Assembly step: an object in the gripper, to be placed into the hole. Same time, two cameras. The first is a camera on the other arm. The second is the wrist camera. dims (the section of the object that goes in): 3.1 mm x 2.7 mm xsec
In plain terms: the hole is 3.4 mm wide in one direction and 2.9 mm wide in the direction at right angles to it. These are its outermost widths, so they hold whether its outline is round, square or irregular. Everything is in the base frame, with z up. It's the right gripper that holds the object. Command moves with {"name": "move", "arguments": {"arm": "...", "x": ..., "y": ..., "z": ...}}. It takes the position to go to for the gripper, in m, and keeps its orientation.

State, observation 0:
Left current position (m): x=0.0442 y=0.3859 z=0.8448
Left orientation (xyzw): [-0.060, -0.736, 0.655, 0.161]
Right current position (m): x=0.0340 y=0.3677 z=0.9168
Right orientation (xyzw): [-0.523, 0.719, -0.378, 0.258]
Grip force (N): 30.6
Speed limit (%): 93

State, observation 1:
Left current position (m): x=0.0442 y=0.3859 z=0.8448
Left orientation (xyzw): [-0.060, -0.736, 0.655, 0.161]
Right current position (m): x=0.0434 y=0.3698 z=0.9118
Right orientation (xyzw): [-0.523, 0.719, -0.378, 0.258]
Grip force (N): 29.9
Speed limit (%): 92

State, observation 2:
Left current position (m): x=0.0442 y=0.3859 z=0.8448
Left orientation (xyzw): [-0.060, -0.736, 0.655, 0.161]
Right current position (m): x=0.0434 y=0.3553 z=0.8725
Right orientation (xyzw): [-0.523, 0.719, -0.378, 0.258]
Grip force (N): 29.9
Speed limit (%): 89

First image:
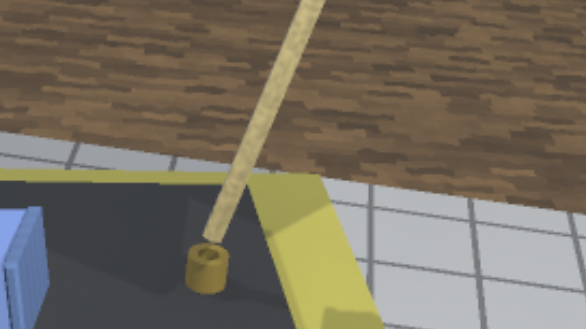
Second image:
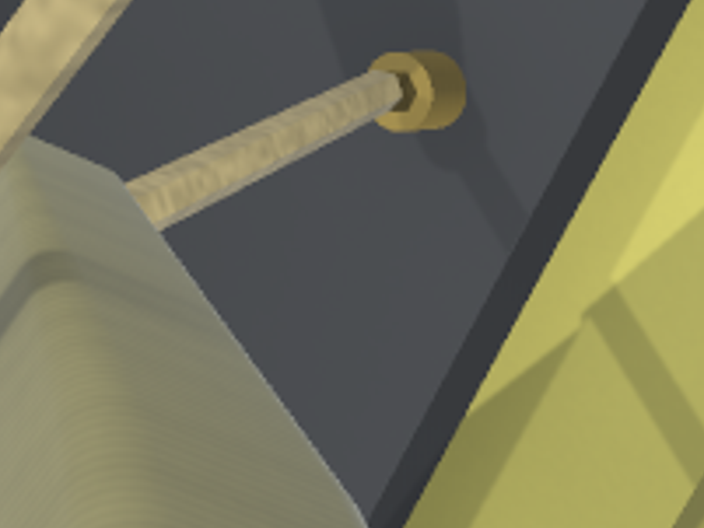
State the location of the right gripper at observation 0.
x=0.0340 y=0.3677 z=0.9168
